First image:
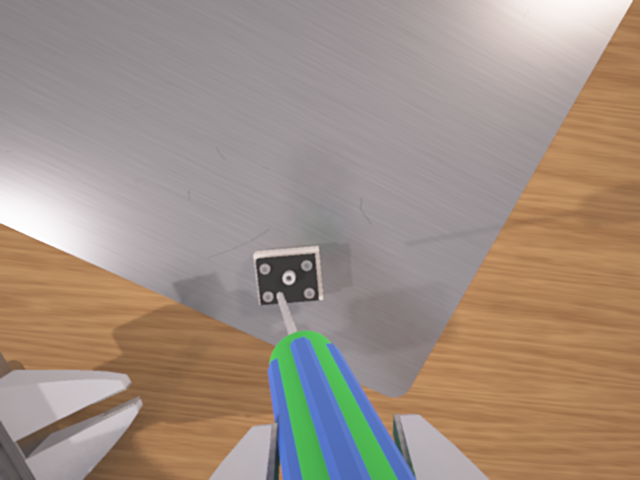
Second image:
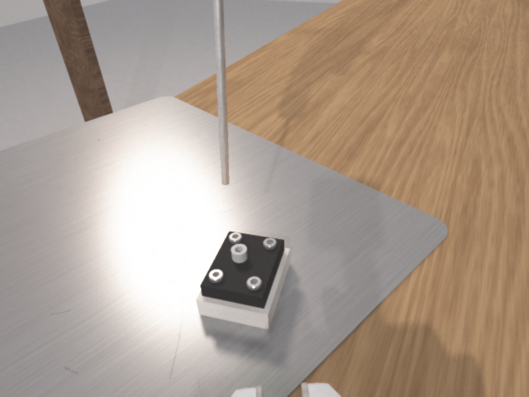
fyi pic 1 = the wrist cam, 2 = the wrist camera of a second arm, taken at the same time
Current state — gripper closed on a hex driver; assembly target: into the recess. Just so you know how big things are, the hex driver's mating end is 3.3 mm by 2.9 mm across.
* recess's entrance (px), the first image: (288, 278)
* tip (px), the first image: (279, 295)
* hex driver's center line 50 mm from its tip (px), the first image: (293, 335)
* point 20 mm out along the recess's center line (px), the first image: (285, 288)
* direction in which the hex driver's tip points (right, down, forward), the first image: [-0.20, -0.14, 0.97]
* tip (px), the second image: (225, 183)
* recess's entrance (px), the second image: (238, 249)
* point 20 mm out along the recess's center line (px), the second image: (234, 214)
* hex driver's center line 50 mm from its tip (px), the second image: (220, 46)
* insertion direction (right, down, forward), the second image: [0.05, 0.81, 0.59]
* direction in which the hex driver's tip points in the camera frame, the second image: [-0.01, 0.90, 0.43]
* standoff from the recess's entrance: 35.9 mm
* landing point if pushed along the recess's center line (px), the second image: (234, 250)
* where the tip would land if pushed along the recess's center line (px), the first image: (285, 275)
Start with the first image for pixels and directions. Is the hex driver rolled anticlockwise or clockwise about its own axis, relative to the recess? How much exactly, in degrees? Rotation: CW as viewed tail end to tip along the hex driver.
Can't tell exactly from this view: probably between 11° clockwise and 26° anticlockwise. I'd look again from closer, or from another side.
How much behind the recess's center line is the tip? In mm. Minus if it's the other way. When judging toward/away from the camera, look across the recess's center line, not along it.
-1.1
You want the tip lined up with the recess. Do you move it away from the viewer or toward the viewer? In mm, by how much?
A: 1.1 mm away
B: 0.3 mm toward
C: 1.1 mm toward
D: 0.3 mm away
A
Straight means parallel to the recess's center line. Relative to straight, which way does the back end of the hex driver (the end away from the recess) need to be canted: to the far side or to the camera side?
Far side
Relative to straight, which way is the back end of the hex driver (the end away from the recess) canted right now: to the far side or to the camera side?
Camera side
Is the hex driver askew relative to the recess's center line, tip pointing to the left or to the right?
left
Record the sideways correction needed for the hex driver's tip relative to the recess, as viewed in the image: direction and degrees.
Right, 11°
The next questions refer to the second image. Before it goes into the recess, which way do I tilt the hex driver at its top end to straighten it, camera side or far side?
Camera side
